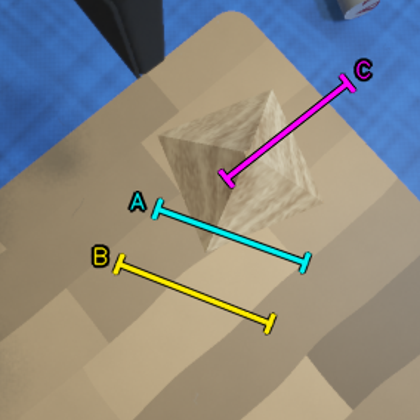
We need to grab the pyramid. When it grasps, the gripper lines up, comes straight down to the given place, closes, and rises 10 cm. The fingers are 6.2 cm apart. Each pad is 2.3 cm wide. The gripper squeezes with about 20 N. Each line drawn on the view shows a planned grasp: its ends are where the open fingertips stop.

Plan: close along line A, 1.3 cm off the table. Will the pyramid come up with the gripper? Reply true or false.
false
